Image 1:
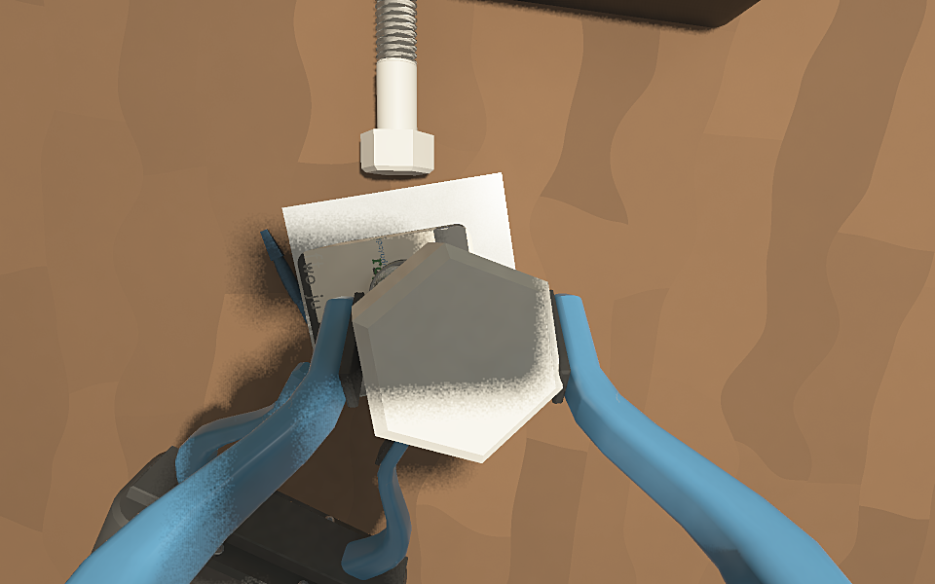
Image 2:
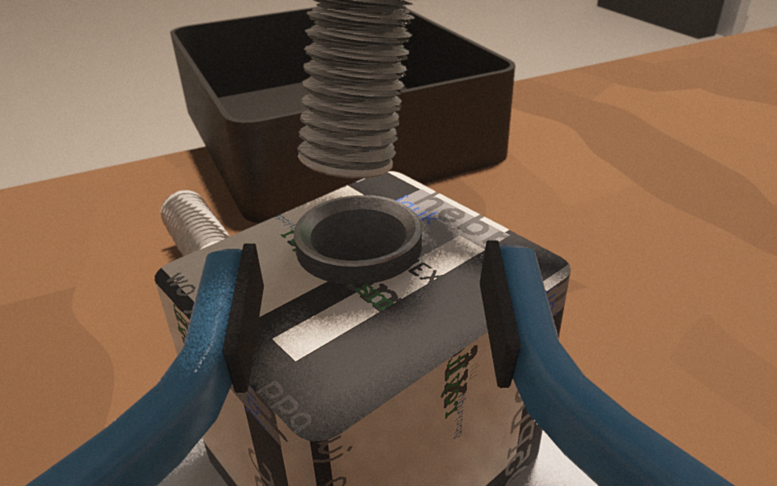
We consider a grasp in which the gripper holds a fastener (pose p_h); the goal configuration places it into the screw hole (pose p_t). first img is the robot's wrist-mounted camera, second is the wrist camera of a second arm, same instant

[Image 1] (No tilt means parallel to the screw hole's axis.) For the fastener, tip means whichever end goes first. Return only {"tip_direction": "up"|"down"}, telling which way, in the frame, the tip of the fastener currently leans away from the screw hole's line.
{"tip_direction": "down"}

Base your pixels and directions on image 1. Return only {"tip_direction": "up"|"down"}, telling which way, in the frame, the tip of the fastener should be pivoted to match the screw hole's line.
{"tip_direction": "up"}

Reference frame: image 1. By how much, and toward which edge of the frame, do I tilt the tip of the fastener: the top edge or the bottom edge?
3° toward the top edge

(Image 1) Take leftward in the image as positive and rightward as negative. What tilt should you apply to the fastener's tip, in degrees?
-12°

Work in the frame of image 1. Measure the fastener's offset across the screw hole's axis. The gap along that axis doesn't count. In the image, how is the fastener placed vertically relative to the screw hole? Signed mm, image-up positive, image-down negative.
+3.6 mm

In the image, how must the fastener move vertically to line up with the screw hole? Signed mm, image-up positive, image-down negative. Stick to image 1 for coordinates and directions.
-3.6 mm
